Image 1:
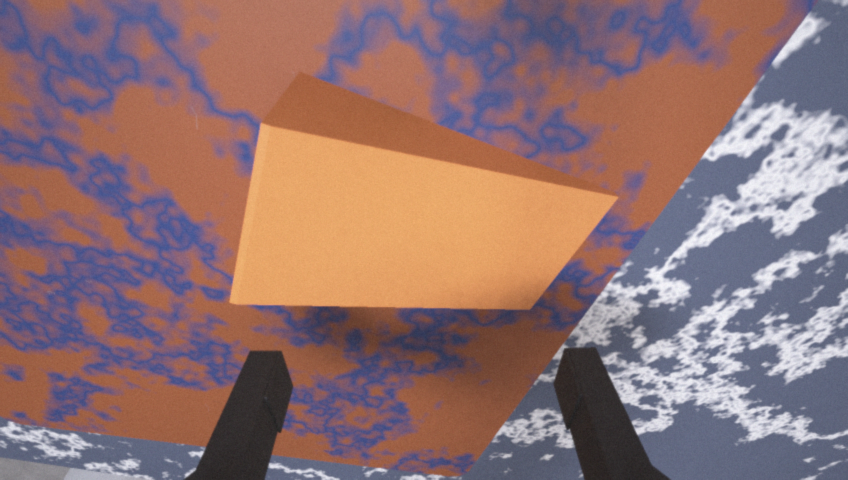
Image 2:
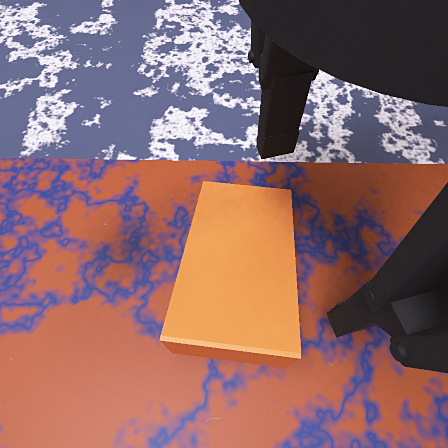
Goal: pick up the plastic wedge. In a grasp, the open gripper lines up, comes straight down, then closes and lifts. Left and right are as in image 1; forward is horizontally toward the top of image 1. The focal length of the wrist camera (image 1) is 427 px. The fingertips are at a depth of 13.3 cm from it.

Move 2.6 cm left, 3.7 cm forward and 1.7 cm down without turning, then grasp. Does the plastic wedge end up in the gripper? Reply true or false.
false

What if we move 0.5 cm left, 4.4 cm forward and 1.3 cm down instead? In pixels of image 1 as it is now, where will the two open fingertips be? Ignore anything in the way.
(250, 228) and (560, 226)

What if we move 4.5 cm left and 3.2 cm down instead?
(187, 296) and (414, 294)

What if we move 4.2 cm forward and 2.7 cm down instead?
(282, 207) and (562, 205)

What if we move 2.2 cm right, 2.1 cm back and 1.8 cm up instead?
(359, 459) and (632, 456)

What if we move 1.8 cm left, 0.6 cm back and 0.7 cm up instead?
(226, 399) and (500, 396)

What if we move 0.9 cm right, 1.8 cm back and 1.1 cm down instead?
(330, 374) and (566, 371)

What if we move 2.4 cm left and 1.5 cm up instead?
(189, 413) and (486, 410)

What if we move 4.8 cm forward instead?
(249, 246) and (596, 243)
